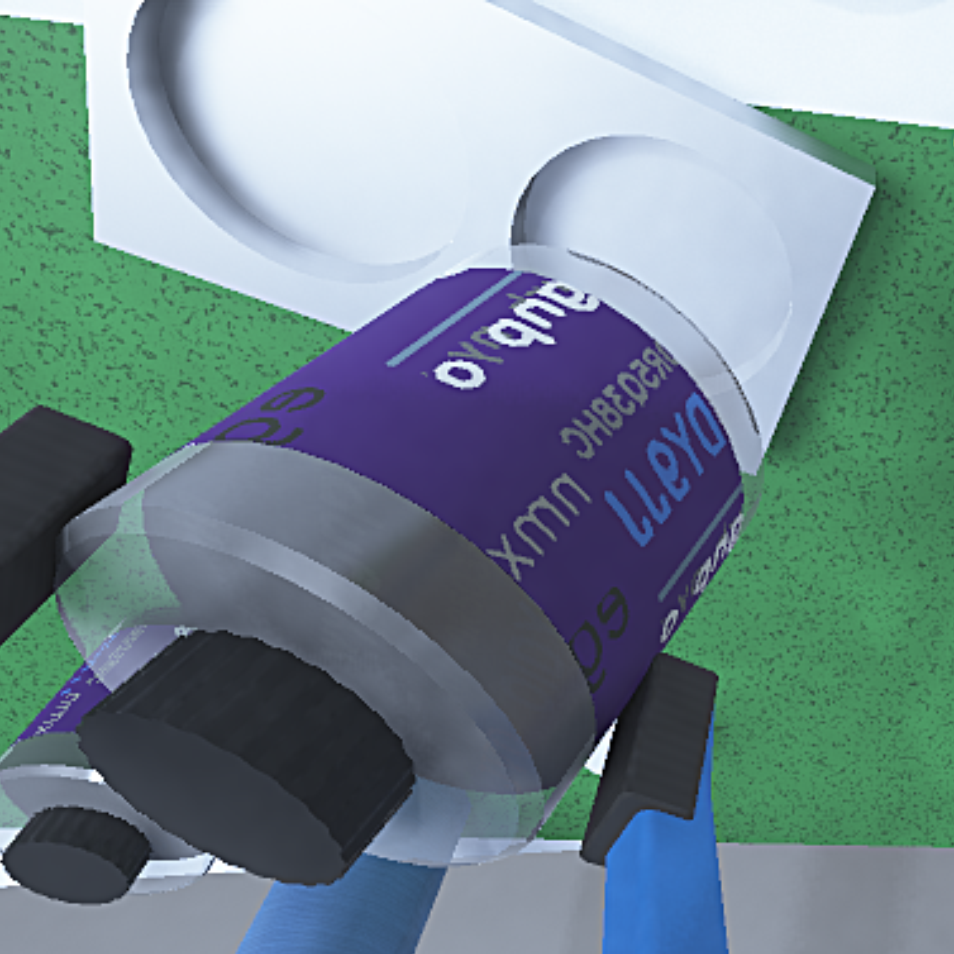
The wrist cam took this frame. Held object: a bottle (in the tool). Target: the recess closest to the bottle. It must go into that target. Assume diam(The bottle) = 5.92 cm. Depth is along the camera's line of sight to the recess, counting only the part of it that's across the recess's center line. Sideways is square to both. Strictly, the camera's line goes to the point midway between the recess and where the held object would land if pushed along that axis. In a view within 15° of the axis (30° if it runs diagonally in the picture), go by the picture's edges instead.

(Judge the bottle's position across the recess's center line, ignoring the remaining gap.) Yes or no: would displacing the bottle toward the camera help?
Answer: No
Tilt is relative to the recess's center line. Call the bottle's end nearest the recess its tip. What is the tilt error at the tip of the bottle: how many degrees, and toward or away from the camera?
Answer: 11° toward the camera
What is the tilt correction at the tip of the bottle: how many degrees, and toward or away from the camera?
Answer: 11° away from the camera
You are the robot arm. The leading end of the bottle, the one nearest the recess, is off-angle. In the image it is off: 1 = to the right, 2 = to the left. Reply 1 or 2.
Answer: 1
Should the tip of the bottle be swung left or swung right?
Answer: It should be swung left.
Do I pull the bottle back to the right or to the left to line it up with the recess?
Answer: left
